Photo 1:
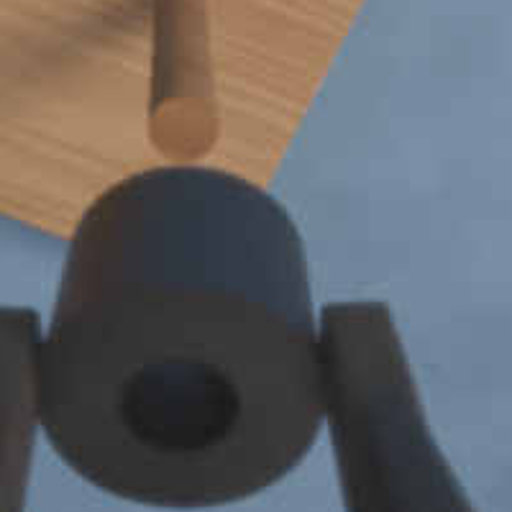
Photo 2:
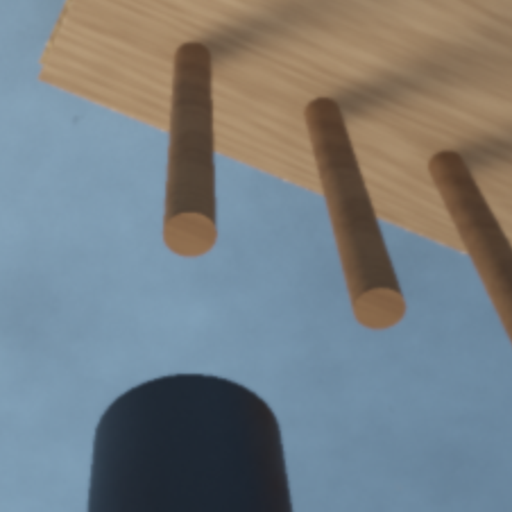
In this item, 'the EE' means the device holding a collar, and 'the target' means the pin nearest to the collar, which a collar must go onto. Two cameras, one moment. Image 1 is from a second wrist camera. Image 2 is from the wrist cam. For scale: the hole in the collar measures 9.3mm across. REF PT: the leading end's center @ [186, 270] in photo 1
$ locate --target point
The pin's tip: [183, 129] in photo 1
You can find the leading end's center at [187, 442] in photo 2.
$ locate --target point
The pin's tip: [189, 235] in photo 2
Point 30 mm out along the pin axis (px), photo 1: [186, 251]
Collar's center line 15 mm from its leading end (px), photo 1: [181, 364]
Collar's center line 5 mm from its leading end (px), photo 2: [188, 483]
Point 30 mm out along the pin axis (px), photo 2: [187, 396]
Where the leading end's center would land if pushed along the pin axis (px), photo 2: [190, 240]
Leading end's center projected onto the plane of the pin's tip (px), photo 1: [182, 122]
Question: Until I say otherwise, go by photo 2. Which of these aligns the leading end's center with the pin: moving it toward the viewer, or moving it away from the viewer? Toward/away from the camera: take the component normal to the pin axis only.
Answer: Toward
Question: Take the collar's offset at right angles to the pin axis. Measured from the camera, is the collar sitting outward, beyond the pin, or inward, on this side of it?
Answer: Outward
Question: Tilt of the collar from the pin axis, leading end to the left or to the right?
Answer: Left
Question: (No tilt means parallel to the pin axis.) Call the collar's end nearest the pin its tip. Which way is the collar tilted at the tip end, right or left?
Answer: Left
